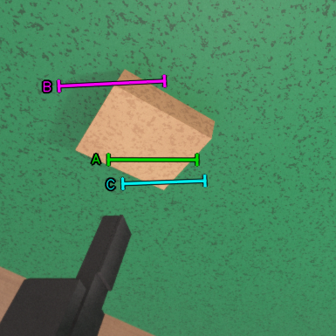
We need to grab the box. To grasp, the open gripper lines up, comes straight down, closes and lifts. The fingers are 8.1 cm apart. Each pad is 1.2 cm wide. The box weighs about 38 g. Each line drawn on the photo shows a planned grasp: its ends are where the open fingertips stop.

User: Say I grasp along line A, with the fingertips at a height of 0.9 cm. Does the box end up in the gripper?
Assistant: No
